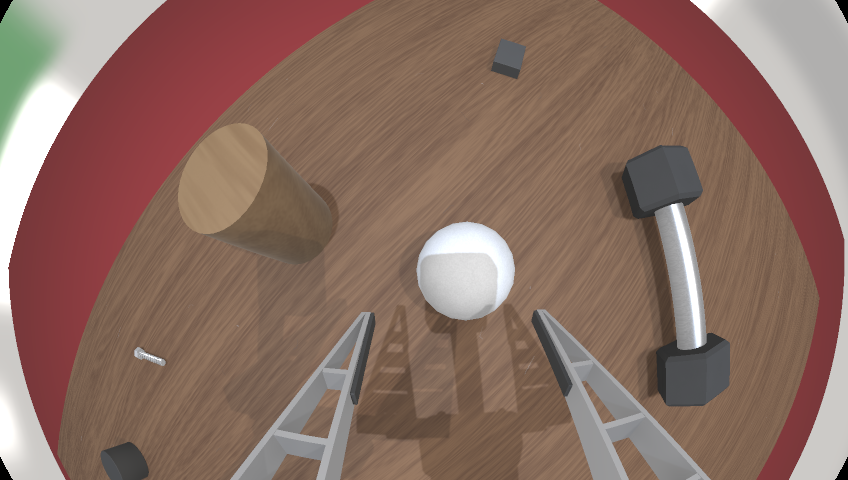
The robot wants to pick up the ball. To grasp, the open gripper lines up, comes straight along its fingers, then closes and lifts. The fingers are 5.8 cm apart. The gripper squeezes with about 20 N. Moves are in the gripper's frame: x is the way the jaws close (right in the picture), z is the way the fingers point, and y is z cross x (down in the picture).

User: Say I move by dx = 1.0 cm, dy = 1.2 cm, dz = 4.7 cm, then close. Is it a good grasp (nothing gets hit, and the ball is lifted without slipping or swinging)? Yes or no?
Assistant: Yes

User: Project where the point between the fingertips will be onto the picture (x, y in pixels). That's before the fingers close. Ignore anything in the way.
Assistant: (466, 280)

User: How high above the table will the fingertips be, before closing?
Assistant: 2.8 cm
